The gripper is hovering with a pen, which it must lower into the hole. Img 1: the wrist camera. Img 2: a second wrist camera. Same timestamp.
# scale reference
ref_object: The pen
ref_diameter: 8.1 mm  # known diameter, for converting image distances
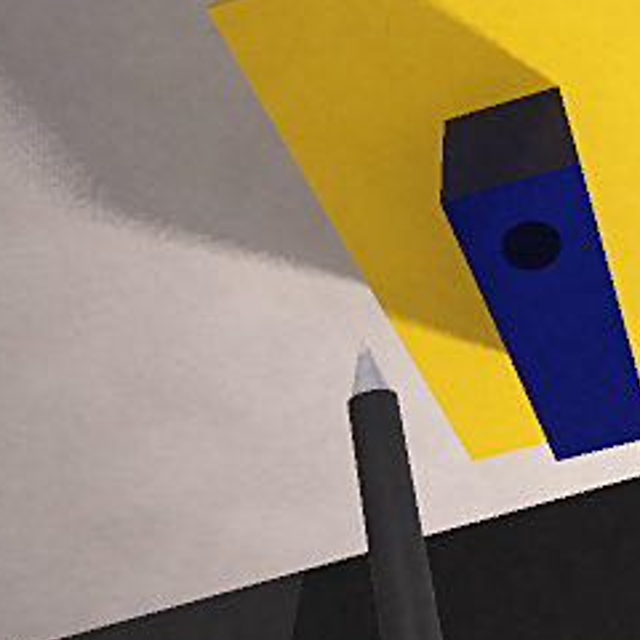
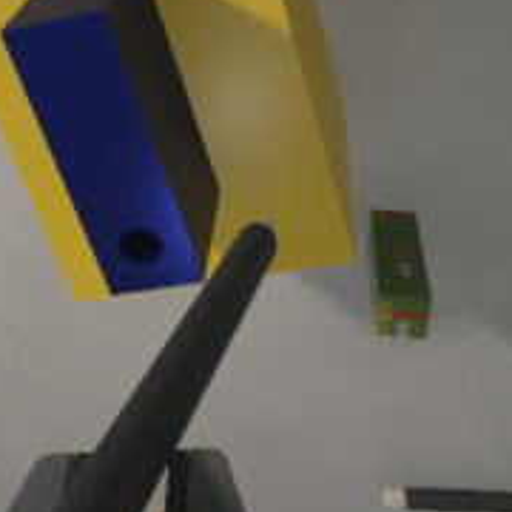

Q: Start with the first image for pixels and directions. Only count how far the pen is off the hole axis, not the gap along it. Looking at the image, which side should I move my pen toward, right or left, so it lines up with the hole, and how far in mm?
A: Right, 27.9 mm

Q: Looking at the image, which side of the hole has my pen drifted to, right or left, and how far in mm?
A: Left, 27.9 mm

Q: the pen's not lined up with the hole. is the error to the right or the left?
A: to the left

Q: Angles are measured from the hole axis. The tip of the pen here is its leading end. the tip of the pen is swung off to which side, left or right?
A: left

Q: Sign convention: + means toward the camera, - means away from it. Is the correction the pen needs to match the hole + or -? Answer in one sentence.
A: The correction is +.

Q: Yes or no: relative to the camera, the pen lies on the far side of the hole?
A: Yes

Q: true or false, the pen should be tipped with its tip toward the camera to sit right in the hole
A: false

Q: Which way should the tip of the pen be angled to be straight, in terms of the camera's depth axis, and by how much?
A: Away from the camera, 18.8°

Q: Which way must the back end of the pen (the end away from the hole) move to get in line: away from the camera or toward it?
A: Toward it
